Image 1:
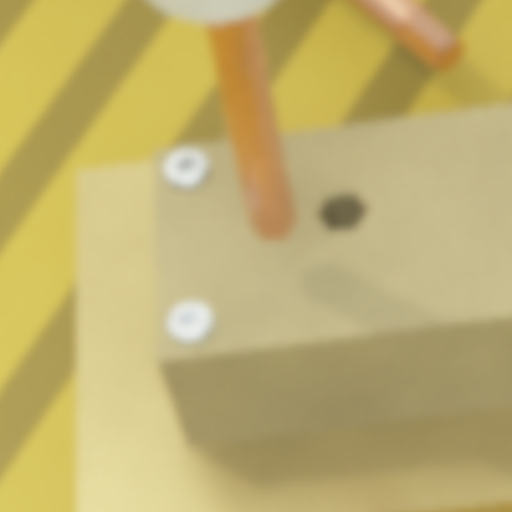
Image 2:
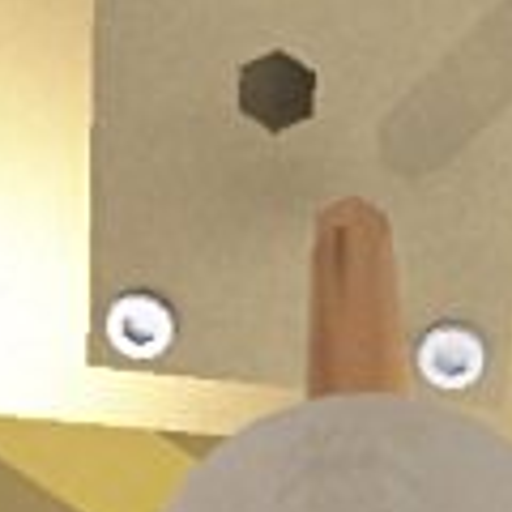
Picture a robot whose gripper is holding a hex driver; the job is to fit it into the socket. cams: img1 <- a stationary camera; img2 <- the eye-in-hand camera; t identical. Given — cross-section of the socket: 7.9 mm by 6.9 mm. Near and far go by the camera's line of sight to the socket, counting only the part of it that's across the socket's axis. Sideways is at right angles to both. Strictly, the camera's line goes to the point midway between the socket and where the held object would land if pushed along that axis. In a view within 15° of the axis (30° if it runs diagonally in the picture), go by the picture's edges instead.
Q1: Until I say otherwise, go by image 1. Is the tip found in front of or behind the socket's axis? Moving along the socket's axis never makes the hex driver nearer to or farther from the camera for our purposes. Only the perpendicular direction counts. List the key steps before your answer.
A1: Image 1: tip at (273, 224), socket at (342, 211)
Image 2: tip at (351, 232), socket at (276, 91)
Let g be the gap along the axis, d the offset away from image 1's camera, and s the offset to the right in image 1
s ≈ -10.6 mm
In image 1 it looks 0.7 mm out along the axis: 0.62 g + 0.78 d + 0.01 s = 0.7
In image 2 it looks 11.5 mm across the axis (right is positive): -0.84 d - 0.54 s = 11.5
Solving: g = 10.0 mm, d = -6.9 mm
So: in front
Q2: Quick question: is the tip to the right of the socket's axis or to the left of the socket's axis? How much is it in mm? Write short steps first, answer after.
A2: Tip at (273, 224), socket at (342, 211)
Gap along the axis ≈ 10.0 mm
Pushed straight in, it lands at (284, 263)
Its miss has a component of 69.2 px to the left
Scale that way ≈ 6.52 px/mm
Offset = 69.2 / 6.52 = 10.6 mm
So: 10.6 mm left
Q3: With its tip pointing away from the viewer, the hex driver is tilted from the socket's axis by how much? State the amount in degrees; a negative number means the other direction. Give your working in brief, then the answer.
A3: If it were straight, the hex driver would be seen about 38° from end-on
It's seen about 32° from end-on
Its back end leans 38 - 32 = 6° toward the viewer, so its tip points away from the viewer
So: 6
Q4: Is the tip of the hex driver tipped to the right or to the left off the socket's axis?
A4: left
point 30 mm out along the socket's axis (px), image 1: (311, 89)
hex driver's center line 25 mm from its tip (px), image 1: (254, 133)
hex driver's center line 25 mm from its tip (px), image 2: (355, 325)
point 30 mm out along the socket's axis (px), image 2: (225, 191)
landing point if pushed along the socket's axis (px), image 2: (361, 197)
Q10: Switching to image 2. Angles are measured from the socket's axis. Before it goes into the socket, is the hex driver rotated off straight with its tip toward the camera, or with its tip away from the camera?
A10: It's rotated with its tip away from the camera.
